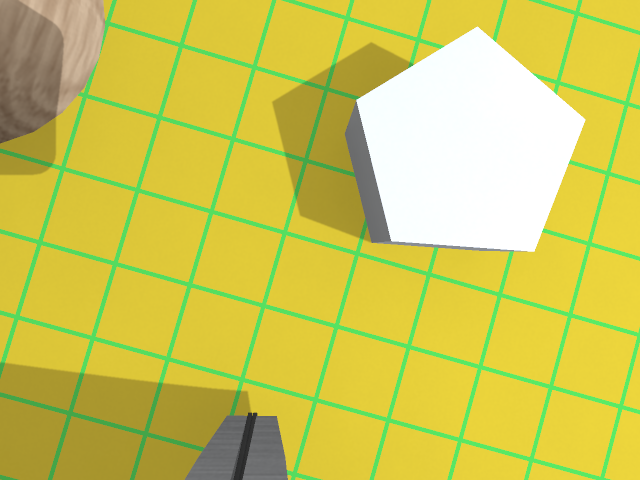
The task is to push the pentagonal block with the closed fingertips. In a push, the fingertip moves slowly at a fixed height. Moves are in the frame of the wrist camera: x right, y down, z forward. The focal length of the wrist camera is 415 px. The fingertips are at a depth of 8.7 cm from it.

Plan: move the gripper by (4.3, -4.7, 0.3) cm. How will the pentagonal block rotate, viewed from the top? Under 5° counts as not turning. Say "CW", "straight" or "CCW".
CCW
